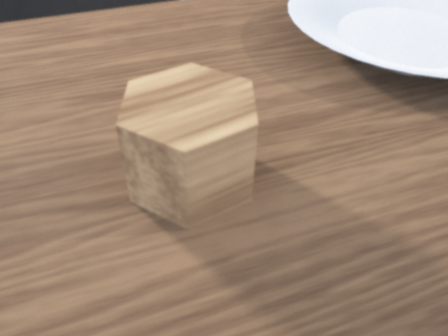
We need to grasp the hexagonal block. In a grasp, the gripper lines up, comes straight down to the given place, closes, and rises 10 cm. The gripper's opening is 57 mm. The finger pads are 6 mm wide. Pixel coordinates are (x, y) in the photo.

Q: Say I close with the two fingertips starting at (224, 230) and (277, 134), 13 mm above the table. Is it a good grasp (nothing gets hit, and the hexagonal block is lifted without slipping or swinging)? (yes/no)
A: no
